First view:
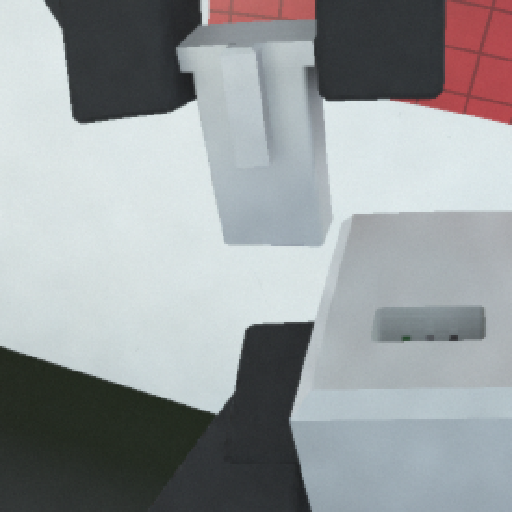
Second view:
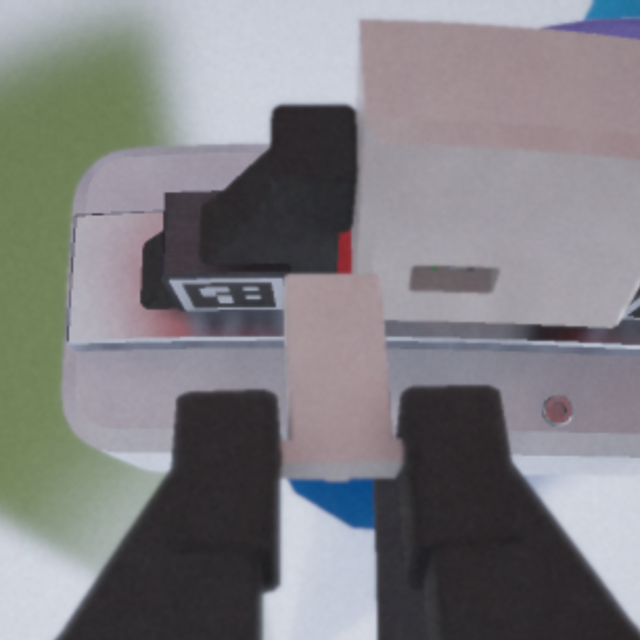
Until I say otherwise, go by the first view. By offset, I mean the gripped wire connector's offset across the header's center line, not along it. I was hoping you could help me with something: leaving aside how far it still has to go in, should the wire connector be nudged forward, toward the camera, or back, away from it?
forward
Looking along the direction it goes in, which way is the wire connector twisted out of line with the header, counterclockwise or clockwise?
It's twisted 4° clockwise out of line.
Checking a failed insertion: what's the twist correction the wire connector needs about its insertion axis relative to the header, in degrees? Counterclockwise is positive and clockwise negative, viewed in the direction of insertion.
4°
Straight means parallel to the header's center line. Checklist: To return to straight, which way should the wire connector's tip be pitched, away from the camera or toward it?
The tip should be pitched 6° toward the camera.
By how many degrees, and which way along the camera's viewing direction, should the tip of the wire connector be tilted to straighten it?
6° toward the camera
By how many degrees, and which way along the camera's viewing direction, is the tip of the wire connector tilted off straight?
6° away from the camera
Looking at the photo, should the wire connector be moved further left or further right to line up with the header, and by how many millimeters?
Further right, 11.7 mm
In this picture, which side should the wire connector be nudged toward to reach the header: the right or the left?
It should be nudged toward the right.
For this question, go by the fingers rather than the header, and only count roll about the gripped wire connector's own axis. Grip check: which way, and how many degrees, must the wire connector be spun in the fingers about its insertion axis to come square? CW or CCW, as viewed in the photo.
CCW 4°
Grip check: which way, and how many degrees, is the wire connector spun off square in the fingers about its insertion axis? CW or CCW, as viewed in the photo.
CW 4°
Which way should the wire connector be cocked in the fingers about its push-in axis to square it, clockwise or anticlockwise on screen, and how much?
anticlockwise, 4°
